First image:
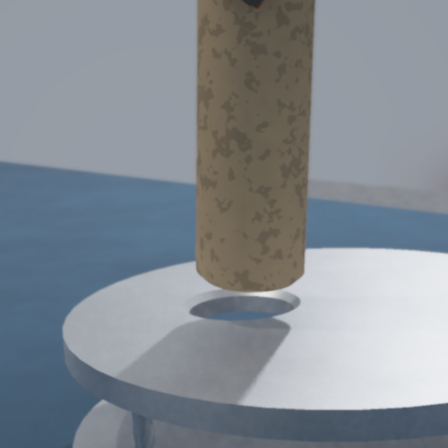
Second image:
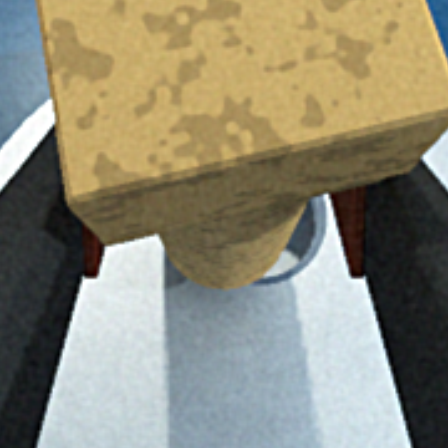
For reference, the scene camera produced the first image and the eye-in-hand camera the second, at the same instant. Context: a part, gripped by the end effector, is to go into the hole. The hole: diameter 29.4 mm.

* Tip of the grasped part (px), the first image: (249, 275)
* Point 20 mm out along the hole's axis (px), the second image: (269, 188)
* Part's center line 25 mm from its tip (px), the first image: (251, 185)
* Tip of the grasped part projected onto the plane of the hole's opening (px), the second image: (220, 232)
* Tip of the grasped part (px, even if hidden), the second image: (223, 221)
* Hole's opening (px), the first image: (240, 302)
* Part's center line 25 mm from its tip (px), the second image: (223, 202)
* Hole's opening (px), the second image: (258, 211)
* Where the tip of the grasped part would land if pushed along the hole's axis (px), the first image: (251, 312)
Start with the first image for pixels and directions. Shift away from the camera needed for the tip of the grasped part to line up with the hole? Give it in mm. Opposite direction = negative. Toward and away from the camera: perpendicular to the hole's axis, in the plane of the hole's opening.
10
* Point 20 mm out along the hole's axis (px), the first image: (237, 233)
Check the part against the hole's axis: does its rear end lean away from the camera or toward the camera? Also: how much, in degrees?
6 degrees toward
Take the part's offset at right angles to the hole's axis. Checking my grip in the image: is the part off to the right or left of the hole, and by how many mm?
Right, 3 mm
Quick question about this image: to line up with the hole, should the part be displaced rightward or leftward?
It should be displaced leftward.
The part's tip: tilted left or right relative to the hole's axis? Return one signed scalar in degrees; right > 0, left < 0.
-4
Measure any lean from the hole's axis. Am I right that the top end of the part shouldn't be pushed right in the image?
Yes
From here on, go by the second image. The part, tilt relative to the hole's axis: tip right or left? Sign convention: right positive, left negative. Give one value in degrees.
5
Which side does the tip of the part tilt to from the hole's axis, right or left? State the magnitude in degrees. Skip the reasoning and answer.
5 degrees right
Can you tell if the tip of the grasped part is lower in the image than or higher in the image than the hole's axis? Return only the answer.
Lower
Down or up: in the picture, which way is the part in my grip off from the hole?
down
